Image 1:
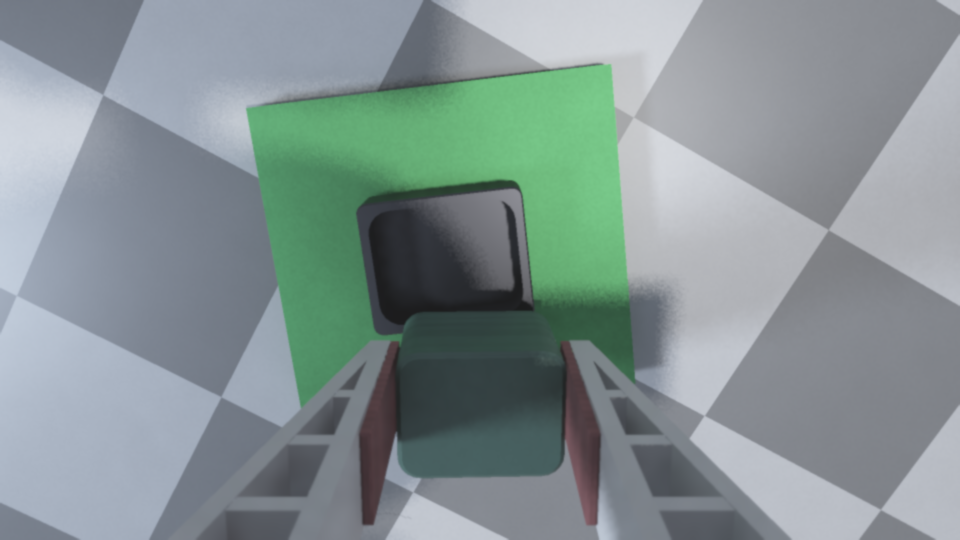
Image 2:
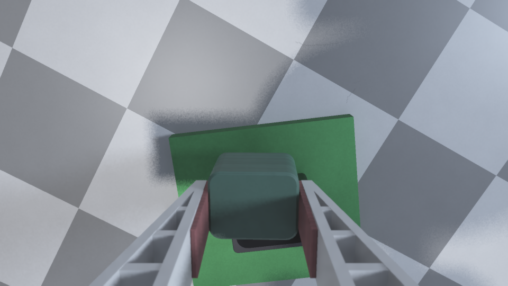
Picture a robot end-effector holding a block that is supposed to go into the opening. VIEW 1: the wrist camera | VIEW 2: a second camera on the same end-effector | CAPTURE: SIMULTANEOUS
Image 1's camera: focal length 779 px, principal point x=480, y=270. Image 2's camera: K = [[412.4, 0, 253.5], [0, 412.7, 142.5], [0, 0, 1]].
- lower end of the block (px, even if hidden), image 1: x=476, y=365
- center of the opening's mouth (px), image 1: x=446, y=263
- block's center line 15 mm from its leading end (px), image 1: x=479, y=394
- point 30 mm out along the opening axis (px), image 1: x=439, y=302
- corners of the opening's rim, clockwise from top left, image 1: x=365, y=213, x=513, y=196, x=525, y=311, x=382, y=327
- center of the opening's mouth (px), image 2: x=270, y=218
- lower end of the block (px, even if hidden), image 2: x=255, y=181
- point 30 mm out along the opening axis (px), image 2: x=274, y=254
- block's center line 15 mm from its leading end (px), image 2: x=254, y=195
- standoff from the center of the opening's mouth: 9 mm
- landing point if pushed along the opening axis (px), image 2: x=255, y=174
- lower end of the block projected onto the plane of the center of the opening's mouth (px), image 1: x=477, y=350

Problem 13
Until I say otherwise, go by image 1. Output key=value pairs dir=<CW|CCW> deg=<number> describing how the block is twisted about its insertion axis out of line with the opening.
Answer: dir=CW deg=6.7

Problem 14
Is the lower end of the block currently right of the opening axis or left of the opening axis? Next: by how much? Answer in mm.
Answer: 8 mm right

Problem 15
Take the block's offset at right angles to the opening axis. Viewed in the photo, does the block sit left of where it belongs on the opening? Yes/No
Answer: No

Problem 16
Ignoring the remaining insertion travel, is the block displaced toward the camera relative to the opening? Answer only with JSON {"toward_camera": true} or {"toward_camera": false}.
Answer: {"toward_camera": false}

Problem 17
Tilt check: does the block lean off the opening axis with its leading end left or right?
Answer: left
